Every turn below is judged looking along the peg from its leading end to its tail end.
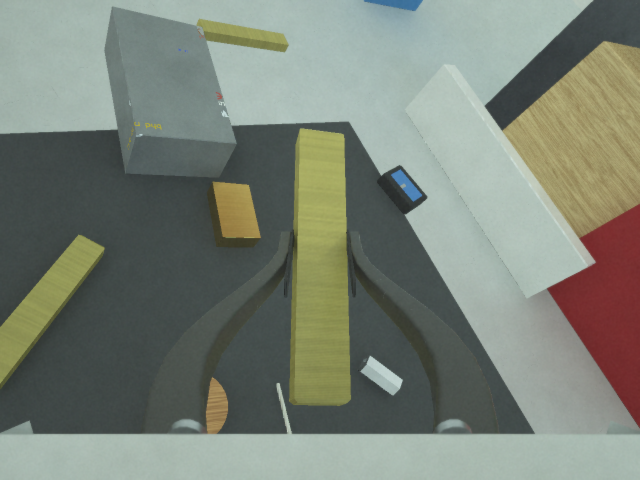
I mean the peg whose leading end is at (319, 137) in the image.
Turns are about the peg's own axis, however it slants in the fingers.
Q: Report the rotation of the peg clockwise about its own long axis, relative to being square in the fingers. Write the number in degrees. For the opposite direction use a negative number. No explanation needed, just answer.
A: -12
